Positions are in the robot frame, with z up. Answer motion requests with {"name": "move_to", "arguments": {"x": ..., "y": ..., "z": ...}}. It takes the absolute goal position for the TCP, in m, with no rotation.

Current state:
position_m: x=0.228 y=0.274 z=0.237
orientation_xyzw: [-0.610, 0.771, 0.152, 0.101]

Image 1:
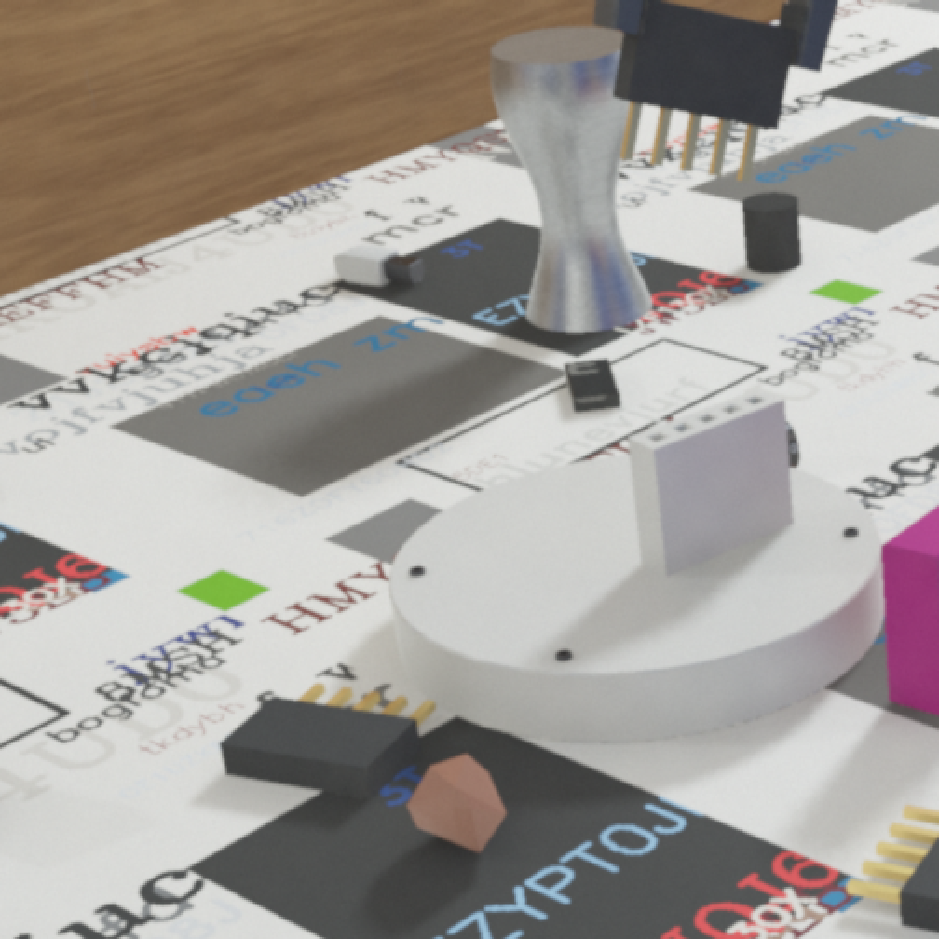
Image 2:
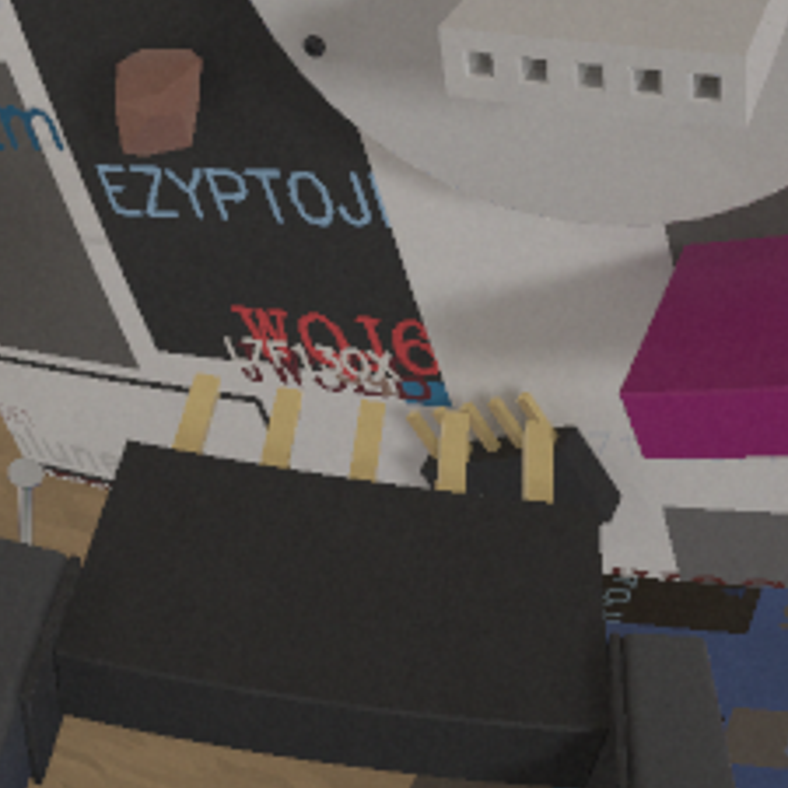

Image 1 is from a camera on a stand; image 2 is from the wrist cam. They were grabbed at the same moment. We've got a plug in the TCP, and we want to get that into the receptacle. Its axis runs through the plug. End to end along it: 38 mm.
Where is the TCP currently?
x=0.228 y=0.274 z=0.237

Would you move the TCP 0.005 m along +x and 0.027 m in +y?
{"name": "move_to", "arguments": {"x": 0.233, "y": 0.301, "z": 0.237}}
